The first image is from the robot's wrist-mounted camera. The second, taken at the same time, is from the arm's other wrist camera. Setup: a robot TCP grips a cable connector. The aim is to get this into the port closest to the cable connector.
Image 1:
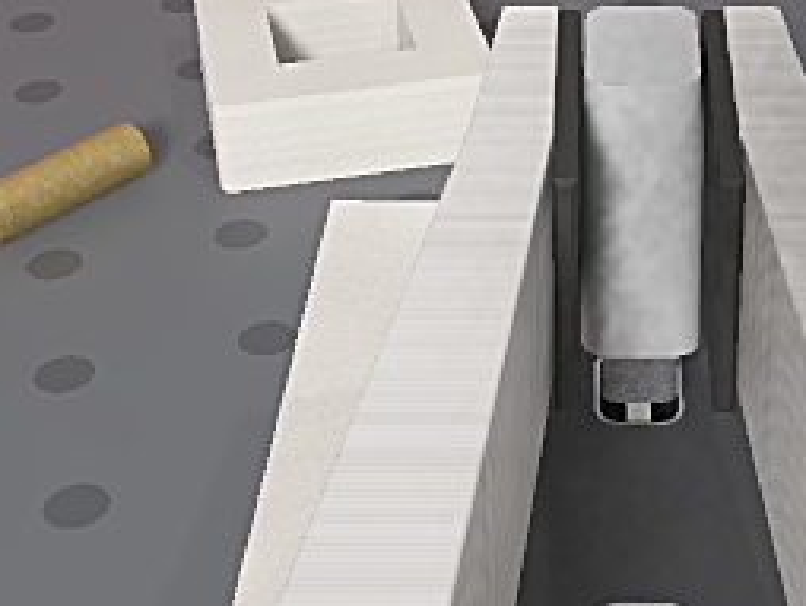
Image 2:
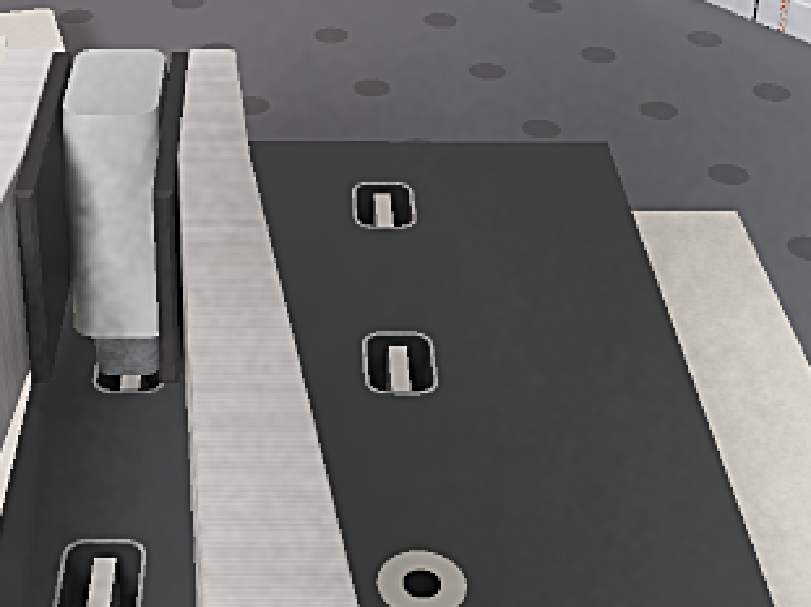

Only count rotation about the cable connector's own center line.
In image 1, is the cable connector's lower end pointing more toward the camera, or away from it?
Away
